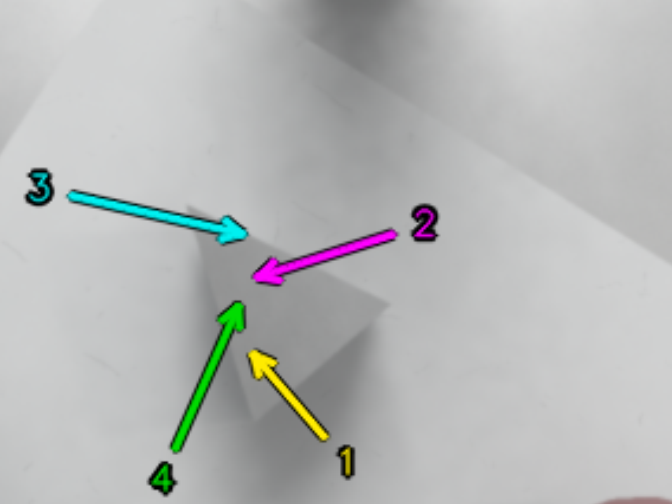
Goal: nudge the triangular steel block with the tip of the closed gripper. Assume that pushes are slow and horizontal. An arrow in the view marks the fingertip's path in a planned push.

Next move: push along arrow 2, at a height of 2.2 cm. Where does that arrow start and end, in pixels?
From (392, 234) to (258, 276)

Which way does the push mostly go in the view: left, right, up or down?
left

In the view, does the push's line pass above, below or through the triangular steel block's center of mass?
Above it

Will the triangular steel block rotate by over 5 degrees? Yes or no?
Yes
